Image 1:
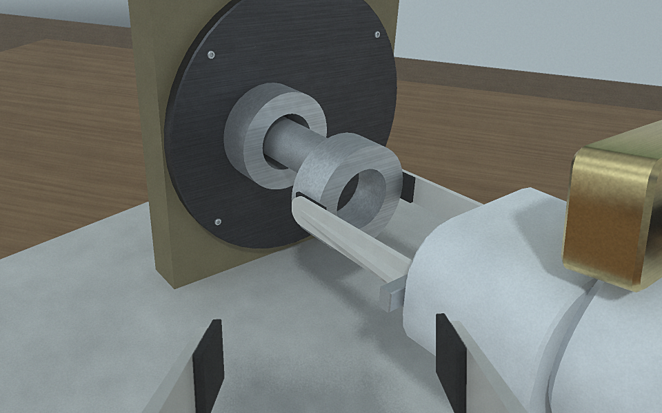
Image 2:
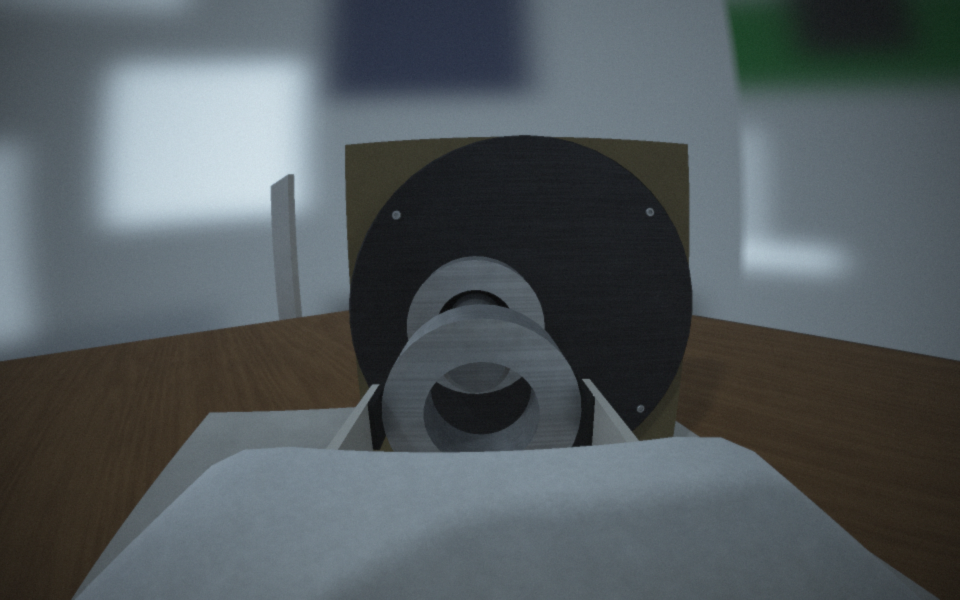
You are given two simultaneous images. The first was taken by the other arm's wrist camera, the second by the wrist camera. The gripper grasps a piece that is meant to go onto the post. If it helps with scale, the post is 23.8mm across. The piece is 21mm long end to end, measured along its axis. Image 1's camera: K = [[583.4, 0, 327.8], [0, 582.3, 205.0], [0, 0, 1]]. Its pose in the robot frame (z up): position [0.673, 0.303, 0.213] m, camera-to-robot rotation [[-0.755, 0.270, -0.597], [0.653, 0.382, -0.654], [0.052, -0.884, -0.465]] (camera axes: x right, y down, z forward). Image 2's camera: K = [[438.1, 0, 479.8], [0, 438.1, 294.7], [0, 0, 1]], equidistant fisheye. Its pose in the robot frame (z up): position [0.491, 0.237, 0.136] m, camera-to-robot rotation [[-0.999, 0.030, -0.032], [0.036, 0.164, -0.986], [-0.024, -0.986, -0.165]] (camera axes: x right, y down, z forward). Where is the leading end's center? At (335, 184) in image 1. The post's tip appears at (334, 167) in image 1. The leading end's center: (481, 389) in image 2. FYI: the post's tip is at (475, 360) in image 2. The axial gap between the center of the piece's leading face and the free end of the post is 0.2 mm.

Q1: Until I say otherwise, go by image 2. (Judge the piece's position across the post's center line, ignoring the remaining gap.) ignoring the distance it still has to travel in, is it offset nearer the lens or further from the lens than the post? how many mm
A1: further from the lens, 10 mm
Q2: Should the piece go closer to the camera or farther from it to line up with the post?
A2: Closer
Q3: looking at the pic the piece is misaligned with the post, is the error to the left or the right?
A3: to the right
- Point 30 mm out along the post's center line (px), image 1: (374, 189)
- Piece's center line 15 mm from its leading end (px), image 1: (354, 195)
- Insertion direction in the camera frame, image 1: [-0.63, -0.39, 0.67]
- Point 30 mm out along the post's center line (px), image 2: (474, 396)
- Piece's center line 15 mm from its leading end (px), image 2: (481, 408)
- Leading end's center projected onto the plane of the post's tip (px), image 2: (481, 389)
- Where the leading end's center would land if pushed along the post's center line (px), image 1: (335, 184)
